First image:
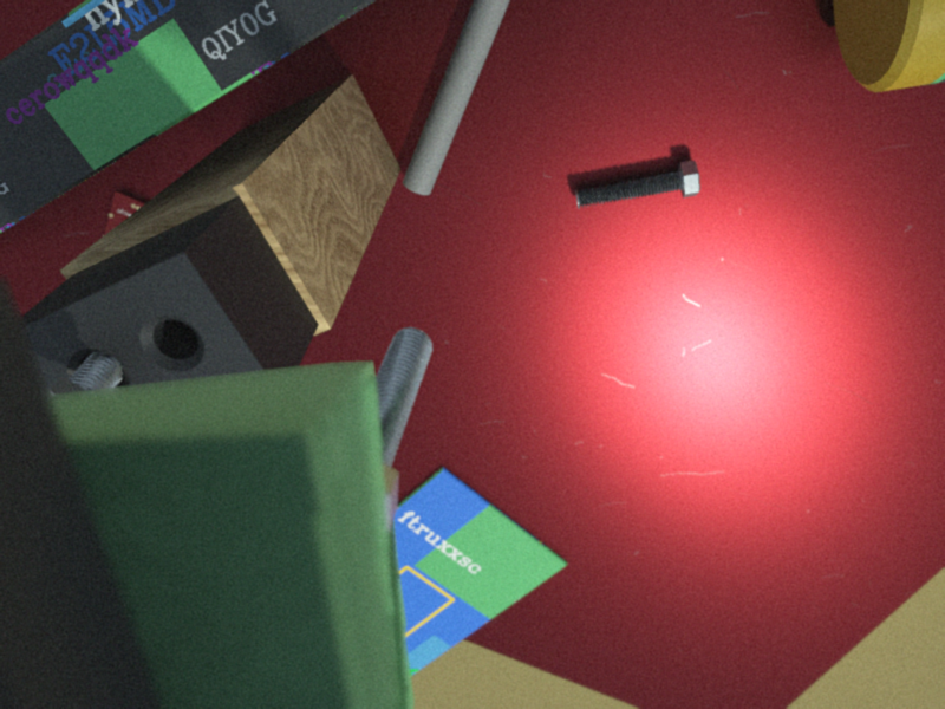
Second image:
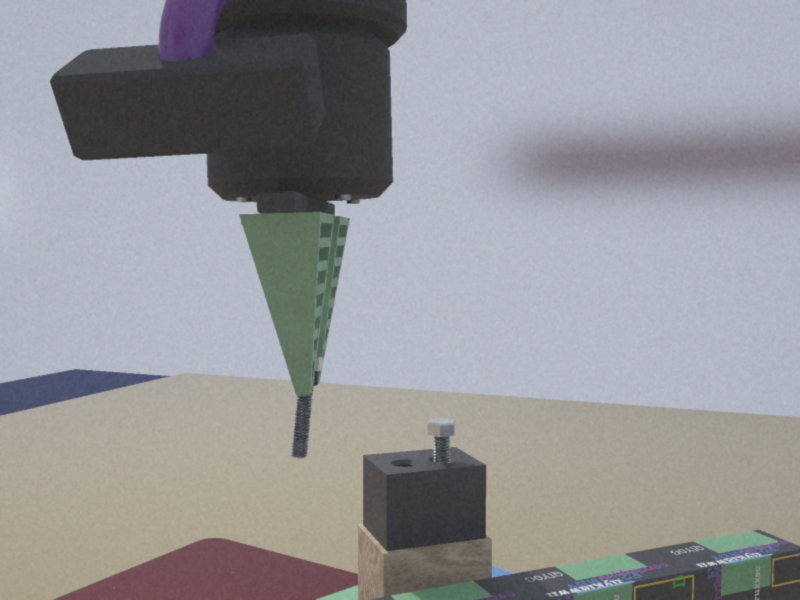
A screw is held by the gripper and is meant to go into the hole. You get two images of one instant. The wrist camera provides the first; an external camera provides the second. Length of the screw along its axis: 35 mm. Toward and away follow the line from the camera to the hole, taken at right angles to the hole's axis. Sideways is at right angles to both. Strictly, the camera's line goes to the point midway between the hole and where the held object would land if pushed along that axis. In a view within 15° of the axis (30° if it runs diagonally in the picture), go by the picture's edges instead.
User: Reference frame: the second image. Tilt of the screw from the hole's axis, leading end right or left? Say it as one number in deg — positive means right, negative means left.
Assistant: -6
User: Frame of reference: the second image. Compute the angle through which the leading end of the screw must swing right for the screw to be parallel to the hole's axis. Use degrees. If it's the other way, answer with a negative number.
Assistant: +6
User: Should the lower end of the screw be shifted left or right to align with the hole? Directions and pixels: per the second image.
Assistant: Right
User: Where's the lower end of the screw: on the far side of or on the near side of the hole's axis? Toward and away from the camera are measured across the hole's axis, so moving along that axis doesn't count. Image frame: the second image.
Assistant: Far side
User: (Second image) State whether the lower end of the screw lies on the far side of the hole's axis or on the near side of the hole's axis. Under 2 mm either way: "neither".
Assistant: Far side
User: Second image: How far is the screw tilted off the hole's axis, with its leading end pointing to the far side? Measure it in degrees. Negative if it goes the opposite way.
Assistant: -2
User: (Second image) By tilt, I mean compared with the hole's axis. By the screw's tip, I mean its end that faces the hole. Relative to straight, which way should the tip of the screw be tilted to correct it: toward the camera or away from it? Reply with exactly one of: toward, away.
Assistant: away
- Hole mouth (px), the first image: (172,344)
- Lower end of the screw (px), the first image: (412,344)
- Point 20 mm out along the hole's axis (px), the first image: (113,417)
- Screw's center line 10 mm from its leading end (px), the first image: (397,381)
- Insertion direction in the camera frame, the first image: [0.04, -0.49, 0.87]
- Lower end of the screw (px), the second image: (298,456)
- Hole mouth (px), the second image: (404,463)
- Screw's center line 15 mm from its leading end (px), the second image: (303,413)
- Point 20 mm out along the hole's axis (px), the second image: (404,405)
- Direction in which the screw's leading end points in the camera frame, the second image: [-0.10, 0.99, 0.03]
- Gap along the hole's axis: 2 mm
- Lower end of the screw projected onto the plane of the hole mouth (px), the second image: (298,461)
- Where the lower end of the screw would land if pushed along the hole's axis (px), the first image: (414,338)
